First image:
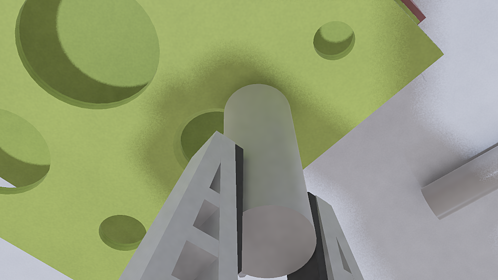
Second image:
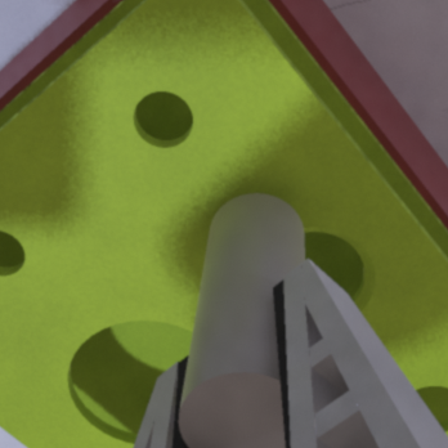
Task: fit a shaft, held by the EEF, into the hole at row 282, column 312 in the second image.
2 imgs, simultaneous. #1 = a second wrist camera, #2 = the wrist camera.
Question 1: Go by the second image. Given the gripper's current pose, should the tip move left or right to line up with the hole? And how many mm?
right, 9.7 mm

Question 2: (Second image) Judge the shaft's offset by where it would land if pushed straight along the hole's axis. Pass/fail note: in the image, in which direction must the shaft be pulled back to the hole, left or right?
Right

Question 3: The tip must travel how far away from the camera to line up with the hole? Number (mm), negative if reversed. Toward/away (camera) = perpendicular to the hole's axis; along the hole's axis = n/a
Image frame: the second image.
12.9

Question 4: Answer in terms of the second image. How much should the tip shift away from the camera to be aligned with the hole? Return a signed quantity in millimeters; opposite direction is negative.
12.9

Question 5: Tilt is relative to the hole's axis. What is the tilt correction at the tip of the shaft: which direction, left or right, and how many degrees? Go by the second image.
Left, 2°

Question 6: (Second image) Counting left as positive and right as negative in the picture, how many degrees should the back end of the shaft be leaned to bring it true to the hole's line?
-2°

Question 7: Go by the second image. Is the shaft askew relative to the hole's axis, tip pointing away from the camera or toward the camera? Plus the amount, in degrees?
away, 1°

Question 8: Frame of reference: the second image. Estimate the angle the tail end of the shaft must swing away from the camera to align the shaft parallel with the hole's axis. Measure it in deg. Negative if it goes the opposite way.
1
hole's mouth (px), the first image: [217, 147]
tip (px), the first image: [257, 114]
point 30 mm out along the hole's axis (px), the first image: [213, 219]
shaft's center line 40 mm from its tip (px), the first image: [266, 209]
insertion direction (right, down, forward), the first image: [-0.01, -0.54, 0.84]
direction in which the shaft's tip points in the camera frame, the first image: [-0.03, -0.51, 0.86]
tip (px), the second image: [256, 236]
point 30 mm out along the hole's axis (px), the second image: [323, 385]
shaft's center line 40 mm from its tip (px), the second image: [248, 376]
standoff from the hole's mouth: 3.3 mm
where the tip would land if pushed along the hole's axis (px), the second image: [256, 226]
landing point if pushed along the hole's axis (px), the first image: [257, 107]

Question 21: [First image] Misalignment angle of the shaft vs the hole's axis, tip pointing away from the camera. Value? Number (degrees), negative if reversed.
2
